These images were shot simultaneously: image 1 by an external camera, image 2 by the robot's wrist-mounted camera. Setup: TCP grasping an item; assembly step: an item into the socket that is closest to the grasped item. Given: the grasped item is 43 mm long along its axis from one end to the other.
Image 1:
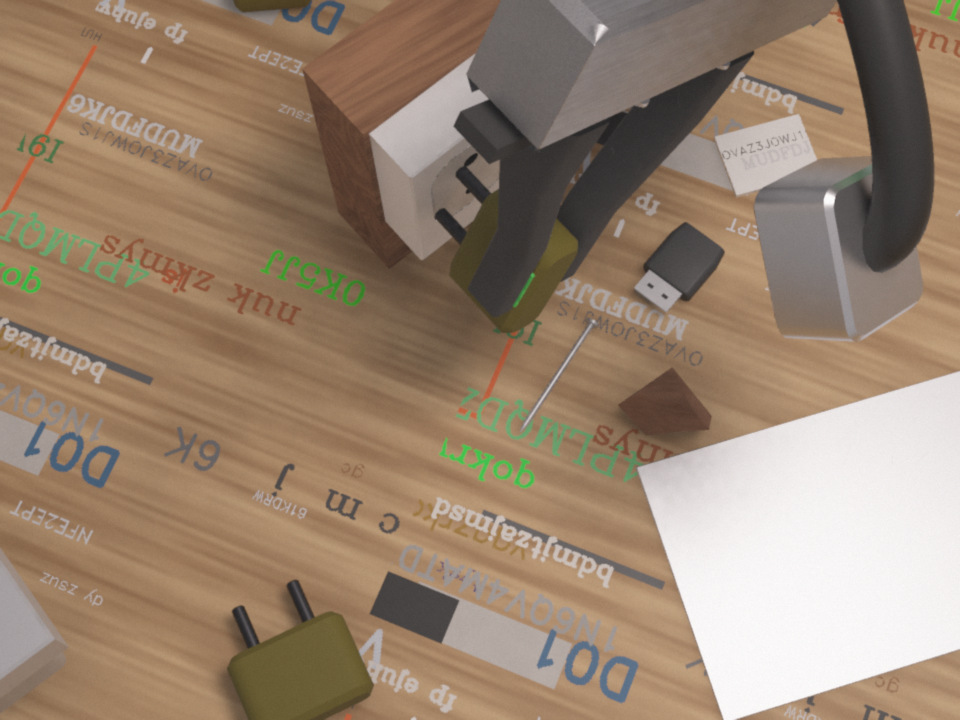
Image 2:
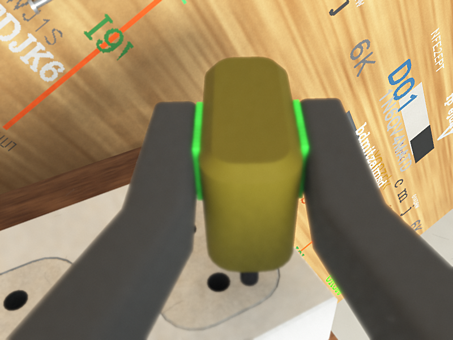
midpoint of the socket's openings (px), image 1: (471, 173)
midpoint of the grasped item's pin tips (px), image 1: (449, 191)
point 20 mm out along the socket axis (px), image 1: (514, 219)
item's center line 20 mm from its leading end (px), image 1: (492, 237)
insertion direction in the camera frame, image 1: [-0.65, -0.72, 0.26]
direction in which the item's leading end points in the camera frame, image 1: [-0.65, -0.72, 0.26]
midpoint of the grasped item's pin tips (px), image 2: (248, 247)
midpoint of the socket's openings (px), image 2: (201, 254)
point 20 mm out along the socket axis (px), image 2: (195, 199)
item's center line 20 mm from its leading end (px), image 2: (248, 190)
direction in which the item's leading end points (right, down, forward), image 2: [0.03, 0.74, 0.67]
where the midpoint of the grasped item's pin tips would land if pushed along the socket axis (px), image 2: (248, 253)
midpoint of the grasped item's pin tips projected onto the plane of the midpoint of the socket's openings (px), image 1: (444, 186)
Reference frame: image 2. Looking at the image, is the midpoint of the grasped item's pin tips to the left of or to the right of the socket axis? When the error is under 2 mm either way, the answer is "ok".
right
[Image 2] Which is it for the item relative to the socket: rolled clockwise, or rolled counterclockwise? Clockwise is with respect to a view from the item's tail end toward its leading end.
clockwise
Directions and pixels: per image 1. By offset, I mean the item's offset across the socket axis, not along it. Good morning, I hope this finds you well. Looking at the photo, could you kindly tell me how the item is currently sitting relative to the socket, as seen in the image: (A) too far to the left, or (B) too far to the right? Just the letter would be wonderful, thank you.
A
